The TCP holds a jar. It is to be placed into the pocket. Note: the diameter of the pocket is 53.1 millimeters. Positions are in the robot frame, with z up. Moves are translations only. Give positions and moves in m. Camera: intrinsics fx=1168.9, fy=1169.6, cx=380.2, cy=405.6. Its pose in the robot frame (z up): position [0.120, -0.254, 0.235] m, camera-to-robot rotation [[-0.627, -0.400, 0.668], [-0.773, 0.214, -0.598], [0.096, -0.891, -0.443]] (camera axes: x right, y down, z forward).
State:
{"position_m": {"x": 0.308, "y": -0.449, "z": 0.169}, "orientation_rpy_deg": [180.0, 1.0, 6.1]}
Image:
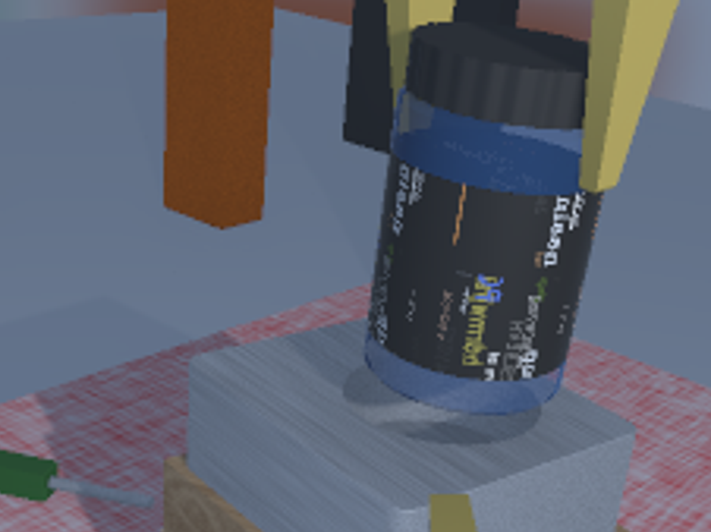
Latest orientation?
[180.0, 1.0, 6.1]

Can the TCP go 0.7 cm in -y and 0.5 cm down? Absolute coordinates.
{"x": 0.308, "y": -0.456, "z": 0.164}
